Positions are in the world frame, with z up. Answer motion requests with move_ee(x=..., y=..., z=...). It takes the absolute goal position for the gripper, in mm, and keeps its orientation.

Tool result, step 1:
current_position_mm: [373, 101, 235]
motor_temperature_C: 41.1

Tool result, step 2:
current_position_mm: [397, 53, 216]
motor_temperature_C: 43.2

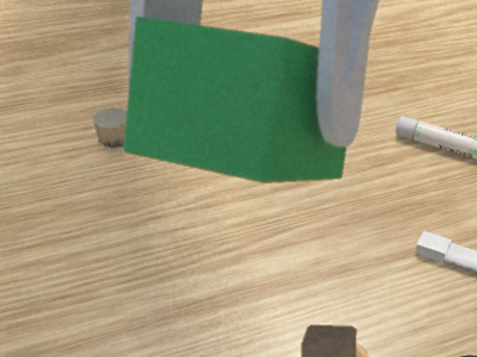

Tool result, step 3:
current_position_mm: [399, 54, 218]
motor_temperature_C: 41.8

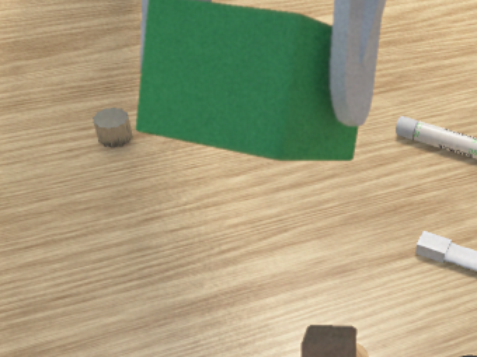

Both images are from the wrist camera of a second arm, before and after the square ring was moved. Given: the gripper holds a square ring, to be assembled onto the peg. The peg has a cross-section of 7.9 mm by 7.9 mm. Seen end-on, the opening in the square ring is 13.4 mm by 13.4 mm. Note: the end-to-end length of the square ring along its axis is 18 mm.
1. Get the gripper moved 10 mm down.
move_ee(x=399, y=54, z=208)
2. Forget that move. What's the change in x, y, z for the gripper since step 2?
[2, 1, 2]
